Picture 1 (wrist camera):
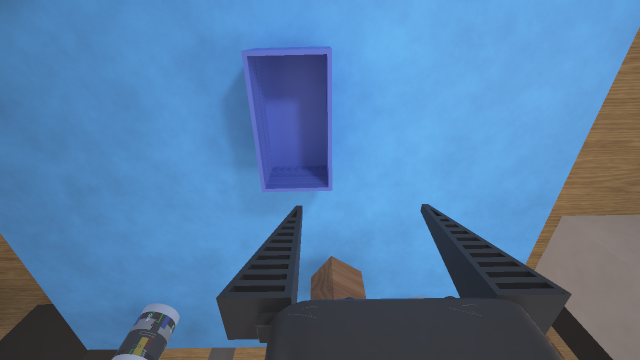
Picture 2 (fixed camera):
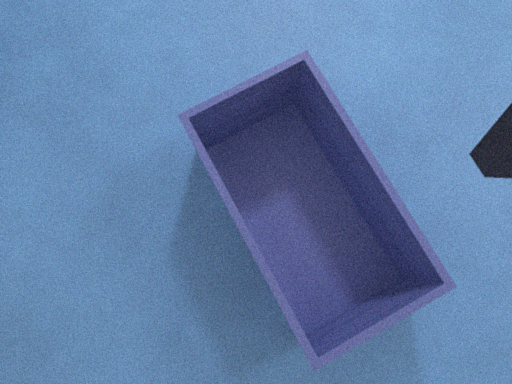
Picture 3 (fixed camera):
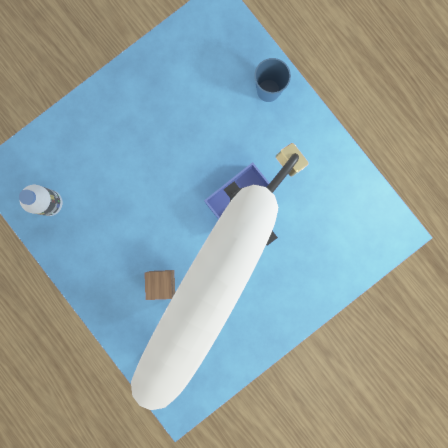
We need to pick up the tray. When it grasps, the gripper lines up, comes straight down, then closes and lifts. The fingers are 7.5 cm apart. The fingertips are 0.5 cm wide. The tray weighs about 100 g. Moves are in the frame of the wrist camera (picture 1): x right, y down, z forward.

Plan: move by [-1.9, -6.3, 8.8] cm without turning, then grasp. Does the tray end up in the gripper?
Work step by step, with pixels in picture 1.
Open fingertips: [288, 133] and [366, 132]
Their height above the table: 5.0 cm
Way in: clear.
The fingers overlap it by 0.6 cm from their tips.
Width at the pads: 0.3 cm
Once gripped, the pads press on it head-on.
Weight: about 100 g
Center of mass: [295, 119], 3.6 cm horizontally from the middle of where it's gripped
The pads can hold that.
Answer: Yes.

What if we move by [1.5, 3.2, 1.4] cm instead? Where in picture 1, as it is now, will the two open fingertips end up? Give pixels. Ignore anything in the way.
[325, 252] and [435, 251]

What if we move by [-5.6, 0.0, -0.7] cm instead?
[209, 210] and [333, 208]

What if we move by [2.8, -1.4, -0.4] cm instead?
[347, 186] and [468, 185]

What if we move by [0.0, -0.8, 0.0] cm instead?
[302, 196] and [421, 195]

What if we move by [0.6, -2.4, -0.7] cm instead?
[312, 171] and [435, 170]

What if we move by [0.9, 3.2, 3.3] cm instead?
[316, 246] and [416, 245]

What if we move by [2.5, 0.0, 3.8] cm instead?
[337, 203] and [434, 202]

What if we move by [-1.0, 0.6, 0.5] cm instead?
[287, 216] and [403, 215]
